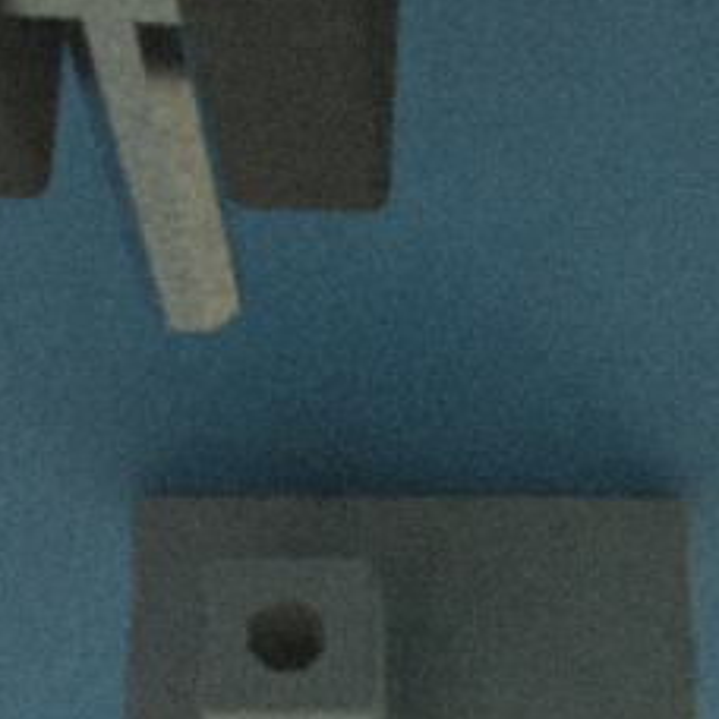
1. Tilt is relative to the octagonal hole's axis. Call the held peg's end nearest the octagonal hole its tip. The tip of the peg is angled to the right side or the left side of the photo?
It is angled to the left side.
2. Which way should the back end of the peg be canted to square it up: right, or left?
It should be canted left.
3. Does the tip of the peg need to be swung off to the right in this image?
Yes.
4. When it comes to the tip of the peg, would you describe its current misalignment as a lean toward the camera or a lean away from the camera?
Toward
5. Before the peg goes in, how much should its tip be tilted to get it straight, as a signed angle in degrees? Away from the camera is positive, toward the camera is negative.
+2°
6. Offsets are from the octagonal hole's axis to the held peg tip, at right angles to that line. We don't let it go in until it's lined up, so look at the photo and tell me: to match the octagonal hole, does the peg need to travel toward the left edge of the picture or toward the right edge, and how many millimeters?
Toward the left edge, 1 mm
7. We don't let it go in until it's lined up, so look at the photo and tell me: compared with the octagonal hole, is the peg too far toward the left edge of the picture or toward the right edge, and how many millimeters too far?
Toward the right edge, 1 mm
